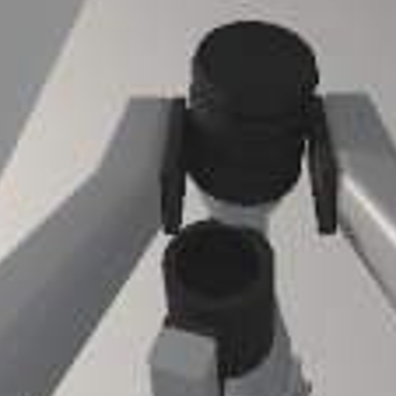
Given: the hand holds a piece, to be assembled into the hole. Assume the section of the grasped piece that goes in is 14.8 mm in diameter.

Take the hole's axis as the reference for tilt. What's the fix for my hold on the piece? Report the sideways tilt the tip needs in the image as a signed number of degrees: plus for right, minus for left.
6°
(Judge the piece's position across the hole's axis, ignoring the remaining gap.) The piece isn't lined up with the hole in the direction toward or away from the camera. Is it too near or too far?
Too far
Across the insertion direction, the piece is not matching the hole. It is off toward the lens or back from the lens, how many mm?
Back from the lens, 5.1 mm.
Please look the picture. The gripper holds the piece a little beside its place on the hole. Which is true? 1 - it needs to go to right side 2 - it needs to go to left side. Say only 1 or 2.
2
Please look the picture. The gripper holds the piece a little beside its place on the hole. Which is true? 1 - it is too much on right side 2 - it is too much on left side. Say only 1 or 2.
1
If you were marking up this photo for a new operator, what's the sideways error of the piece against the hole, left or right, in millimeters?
Right, 3.9 mm
